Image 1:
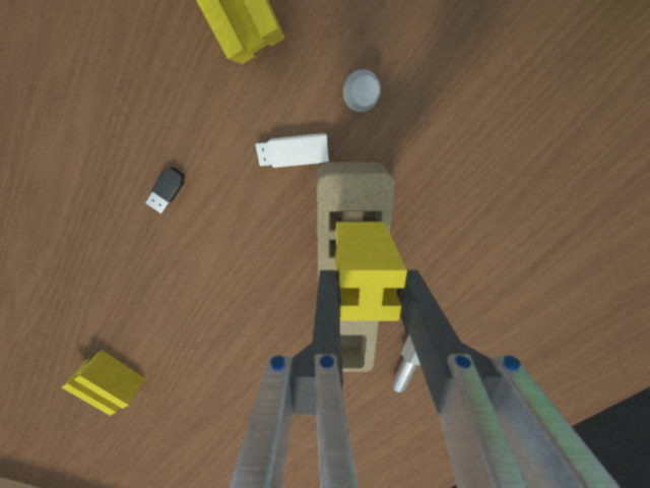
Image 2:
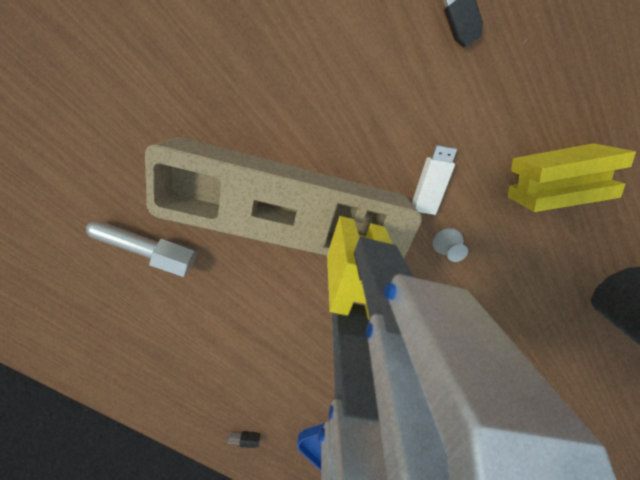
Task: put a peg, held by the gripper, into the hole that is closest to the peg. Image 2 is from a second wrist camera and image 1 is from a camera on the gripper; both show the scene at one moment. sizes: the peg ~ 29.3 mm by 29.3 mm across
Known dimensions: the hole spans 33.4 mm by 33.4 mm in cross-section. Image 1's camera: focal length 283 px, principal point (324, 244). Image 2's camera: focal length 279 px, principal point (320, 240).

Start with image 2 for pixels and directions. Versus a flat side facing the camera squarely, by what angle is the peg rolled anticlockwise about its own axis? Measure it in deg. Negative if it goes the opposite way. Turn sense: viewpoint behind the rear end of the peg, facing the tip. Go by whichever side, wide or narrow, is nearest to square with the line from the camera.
-30

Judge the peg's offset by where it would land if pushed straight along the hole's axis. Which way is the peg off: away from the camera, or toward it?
away

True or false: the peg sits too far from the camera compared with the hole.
True

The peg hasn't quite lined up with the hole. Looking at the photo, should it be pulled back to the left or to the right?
It should be pulled back to the right.

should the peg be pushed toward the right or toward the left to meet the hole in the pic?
toward the right

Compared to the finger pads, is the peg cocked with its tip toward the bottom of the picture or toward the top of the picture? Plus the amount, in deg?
Hard to tell from this view: probably between 32° up and 6° down. A closer look or another angle would help.
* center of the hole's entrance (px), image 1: (354, 235)
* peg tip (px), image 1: (358, 243)
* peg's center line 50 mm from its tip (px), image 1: (369, 292)
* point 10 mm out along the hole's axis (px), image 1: (356, 242)
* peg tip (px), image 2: (355, 241)
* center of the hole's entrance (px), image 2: (354, 232)
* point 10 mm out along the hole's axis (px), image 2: (356, 239)
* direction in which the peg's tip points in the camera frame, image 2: [0.00, -0.47, 0.88]
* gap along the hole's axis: 10.3 mm
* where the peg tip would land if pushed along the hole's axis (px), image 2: (353, 234)
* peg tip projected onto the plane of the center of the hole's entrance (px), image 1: (357, 236)

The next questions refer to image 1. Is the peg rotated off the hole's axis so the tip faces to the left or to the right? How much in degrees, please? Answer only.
0°
